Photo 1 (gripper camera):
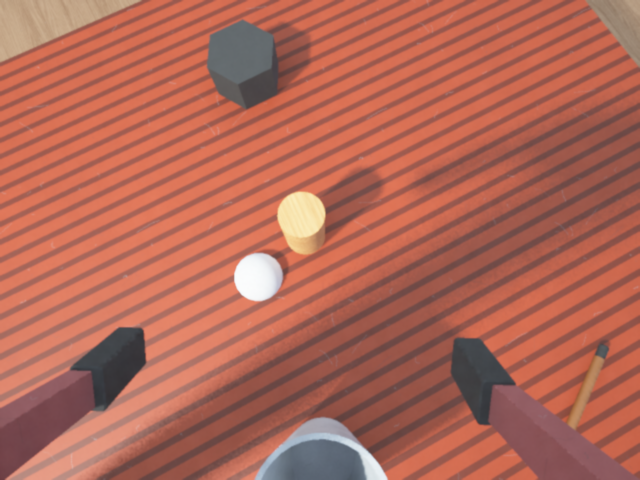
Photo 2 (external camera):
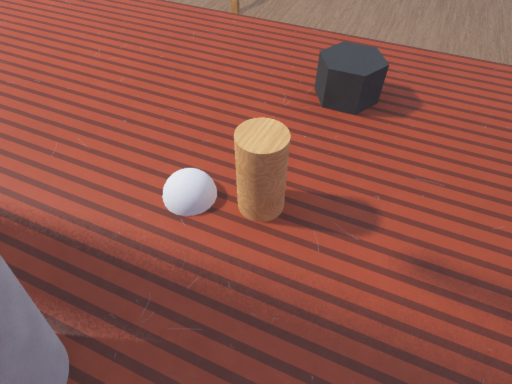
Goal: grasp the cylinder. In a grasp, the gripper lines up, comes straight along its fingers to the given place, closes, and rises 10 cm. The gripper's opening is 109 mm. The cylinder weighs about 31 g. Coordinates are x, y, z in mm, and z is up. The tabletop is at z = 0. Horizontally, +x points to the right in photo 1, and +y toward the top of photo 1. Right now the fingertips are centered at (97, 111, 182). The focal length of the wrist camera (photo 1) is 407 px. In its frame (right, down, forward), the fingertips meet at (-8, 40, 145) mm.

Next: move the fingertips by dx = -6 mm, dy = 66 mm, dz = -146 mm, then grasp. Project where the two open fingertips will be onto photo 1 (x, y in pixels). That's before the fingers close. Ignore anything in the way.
(230, 247) and (377, 251)

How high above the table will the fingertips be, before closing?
36 mm

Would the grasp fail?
Yes.

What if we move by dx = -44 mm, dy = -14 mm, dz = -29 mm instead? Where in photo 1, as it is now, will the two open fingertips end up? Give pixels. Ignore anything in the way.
(68, 378) and (326, 386)

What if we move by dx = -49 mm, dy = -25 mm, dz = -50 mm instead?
(82, 398) and (316, 406)

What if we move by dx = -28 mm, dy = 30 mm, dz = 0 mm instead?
(80, 264) and (370, 272)

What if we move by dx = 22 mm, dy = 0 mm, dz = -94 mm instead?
(253, 340) and (441, 346)
